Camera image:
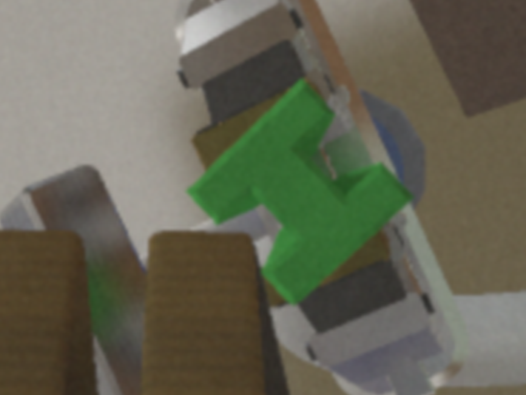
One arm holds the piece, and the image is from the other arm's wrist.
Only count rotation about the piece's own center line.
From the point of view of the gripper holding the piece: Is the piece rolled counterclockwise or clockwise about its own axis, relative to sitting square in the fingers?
clockwise
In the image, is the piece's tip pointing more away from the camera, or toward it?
toward
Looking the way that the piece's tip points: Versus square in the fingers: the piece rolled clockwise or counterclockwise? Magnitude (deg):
clockwise, 18°
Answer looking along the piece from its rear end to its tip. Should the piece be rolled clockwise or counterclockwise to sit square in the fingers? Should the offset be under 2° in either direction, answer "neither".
counterclockwise
